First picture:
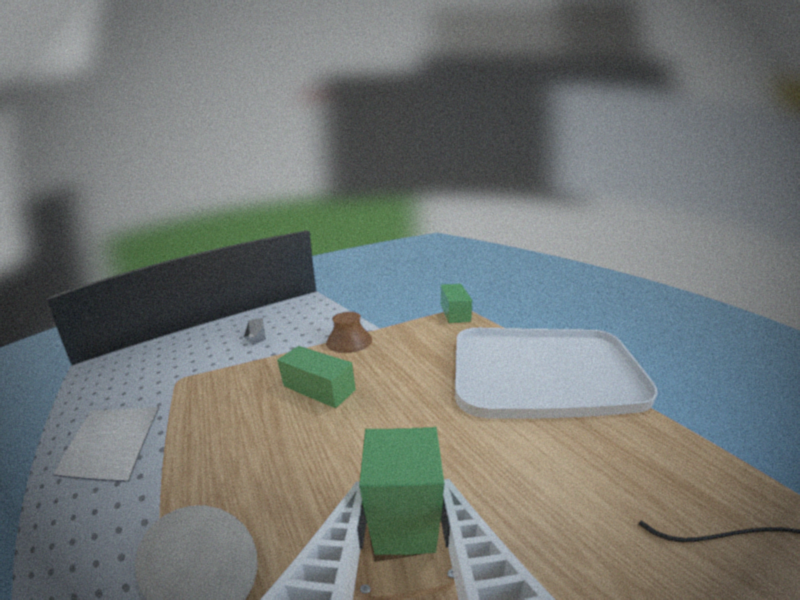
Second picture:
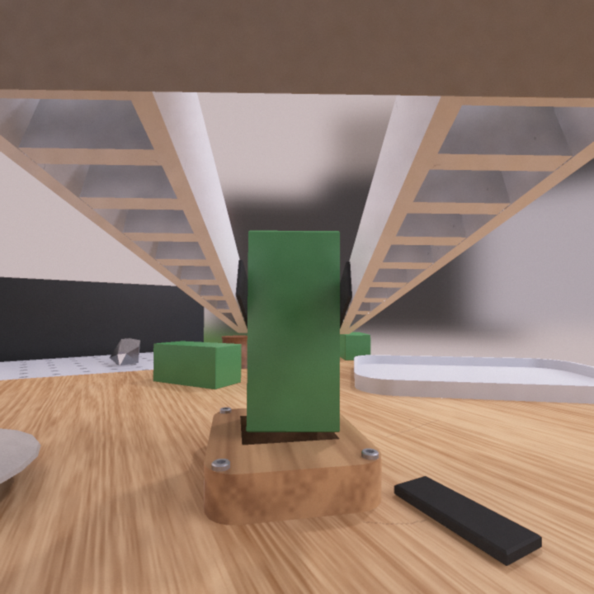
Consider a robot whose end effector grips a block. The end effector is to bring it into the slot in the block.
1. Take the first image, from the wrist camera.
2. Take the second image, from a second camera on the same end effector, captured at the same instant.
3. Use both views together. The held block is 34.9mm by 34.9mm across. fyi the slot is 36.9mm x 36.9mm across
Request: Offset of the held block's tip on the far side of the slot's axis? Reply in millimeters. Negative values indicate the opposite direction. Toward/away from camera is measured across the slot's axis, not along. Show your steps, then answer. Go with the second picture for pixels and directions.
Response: The second picture: lower end at [293, 418], slot at [284, 426]
The first picture: lower end at [405, 530], slot at [399, 532]
Let g be the gap along the axis, d the offset away from the second picture's camera, and s the offset to the right in the second picture
s ≈ 3.5 mm
In the second picture it looks 3.1 mm out along the axis: 0.95 g + 0.3 d = 3.1
In the first picture it looks 1.1 mm out along the axis: 0.46 g + 0.89 d - 0.05 s = 1.1
Solving: g = 3.4 mm, d = -0.3 mm
Answer: -0.3

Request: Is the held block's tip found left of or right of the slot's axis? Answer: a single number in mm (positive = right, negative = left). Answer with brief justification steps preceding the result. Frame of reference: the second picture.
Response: Lower end at [293, 418], slot at [284, 426]
Gap along the axis ≈ 3.4 mm
Pushed straight in, it lands at [293, 426]
Its miss has a component of 8.3 px right
Scale that way ≈ 2.36 px/mm
Offset = 8.3 / 2.36 = 3.5 mm
Answer: 3.5

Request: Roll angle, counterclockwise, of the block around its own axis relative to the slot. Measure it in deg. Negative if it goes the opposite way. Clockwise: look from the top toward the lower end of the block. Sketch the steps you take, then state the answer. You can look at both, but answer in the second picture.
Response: Across its lower end, its midline runs from [253, 418] to [333, 418]
Matched to the slot, that would run from [253, 420] to [331, 416]
So it's rolled about 10° clockwise
Answer: -10
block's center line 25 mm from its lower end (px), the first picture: [404, 510]
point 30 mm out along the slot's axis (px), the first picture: [397, 508]
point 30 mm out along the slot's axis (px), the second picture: [285, 355]
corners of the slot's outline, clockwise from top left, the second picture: [240, 415], [317, 412], [339, 439], [242, 445]
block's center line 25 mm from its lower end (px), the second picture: [293, 359]
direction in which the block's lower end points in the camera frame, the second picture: [0.00, 1.00, -0.03]
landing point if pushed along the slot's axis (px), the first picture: [405, 532]
